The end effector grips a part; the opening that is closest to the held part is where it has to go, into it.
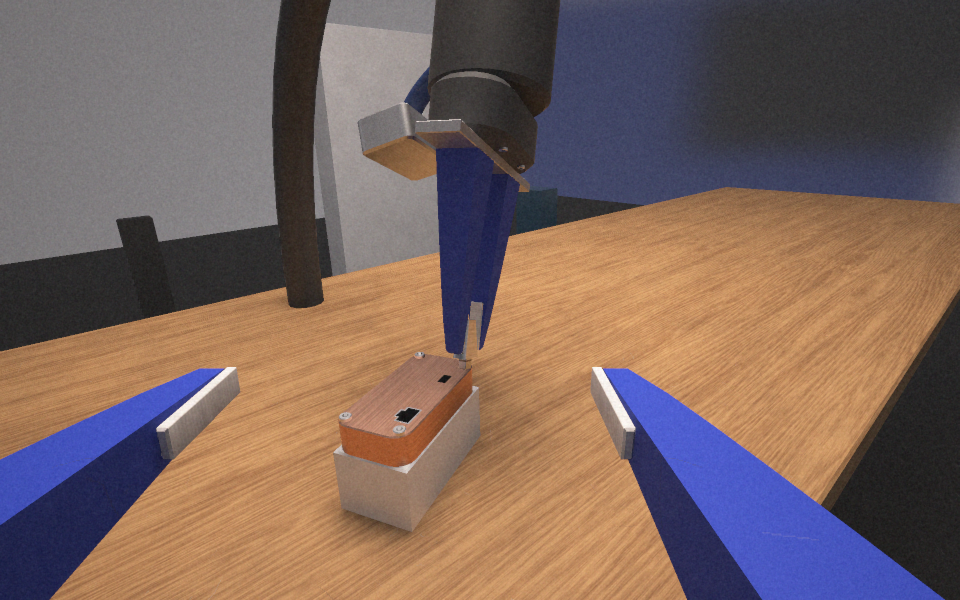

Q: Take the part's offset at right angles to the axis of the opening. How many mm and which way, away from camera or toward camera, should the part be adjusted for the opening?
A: 2.9 mm toward the camera.

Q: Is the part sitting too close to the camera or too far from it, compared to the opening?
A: Too far

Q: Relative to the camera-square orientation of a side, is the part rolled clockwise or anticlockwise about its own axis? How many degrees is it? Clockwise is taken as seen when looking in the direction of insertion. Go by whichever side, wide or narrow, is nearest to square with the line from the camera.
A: Hard to tell from this view: probably between 48 deg clockwise and 16 deg clockwise. I'd look again from closer, or from another side.

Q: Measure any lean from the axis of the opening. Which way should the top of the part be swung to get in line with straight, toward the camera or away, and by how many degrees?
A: Toward the camera, 19°

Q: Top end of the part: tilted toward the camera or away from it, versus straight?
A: Away

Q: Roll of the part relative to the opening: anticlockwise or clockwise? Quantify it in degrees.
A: Unclear from this view: somewhere between 22 deg clockwise and 11 deg anticlockwise. A closer look or another angle would help.

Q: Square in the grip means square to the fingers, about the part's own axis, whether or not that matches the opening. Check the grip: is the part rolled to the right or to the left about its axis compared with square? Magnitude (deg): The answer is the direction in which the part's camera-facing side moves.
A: Can't tell exactly from this view: somewhere between 8 deg left and 25 deg right. I'd look again from closer, or from another side.

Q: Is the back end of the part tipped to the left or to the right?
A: right

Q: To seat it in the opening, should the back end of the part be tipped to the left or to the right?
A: left

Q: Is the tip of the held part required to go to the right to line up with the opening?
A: No

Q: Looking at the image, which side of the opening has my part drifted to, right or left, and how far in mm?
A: Right, 12.1 mm

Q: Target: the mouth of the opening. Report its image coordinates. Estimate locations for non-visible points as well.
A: (444, 378)

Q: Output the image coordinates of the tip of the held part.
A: (464, 368)

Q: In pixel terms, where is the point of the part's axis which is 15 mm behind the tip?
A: (467, 342)

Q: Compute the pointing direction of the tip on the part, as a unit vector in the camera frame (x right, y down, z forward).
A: [-0.09, 1.00, 0.01]

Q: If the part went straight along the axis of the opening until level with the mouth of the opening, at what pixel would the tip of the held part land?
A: (464, 375)
